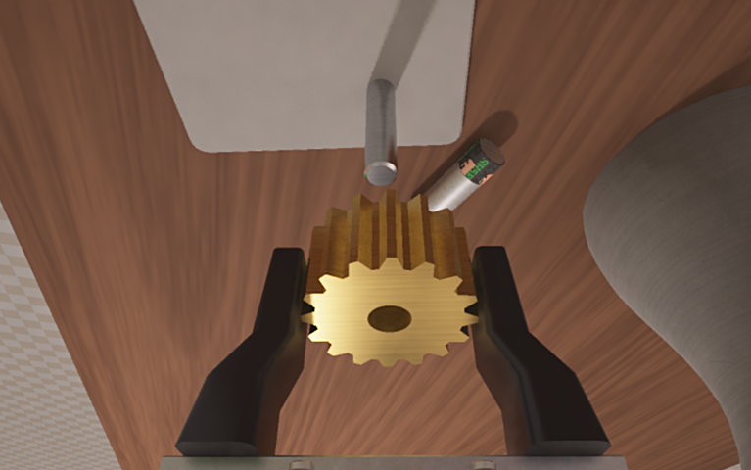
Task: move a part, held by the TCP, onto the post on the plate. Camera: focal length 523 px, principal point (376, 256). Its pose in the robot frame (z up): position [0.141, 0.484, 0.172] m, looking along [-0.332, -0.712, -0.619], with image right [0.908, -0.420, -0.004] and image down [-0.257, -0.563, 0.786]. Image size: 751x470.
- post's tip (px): (380, 176)
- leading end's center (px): (388, 251)
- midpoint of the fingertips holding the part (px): (388, 271)
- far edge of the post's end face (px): (381, 186)
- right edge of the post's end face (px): (394, 175)
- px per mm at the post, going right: 3.2
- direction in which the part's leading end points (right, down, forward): [0.01, -0.72, 0.69]
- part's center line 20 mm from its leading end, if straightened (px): (389, 311)
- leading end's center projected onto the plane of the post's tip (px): (387, 179)
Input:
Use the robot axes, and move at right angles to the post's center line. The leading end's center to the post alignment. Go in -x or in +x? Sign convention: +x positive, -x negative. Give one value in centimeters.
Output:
-0.13
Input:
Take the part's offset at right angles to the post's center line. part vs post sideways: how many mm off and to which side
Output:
2.1 mm, right
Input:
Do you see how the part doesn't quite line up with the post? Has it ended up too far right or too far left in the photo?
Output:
It's ended up too far right.
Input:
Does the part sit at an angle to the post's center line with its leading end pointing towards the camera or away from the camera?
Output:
away
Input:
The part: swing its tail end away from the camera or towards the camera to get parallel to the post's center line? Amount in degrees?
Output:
away, 6°
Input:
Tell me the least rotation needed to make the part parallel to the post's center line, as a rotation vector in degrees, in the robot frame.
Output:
[5, -2, 0]
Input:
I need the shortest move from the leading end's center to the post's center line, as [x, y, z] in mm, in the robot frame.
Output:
[-1.3, 2.3, 0.0]
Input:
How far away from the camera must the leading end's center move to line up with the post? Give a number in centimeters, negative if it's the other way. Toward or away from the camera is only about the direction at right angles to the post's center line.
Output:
-0.15
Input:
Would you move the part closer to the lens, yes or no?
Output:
Yes
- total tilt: 6°
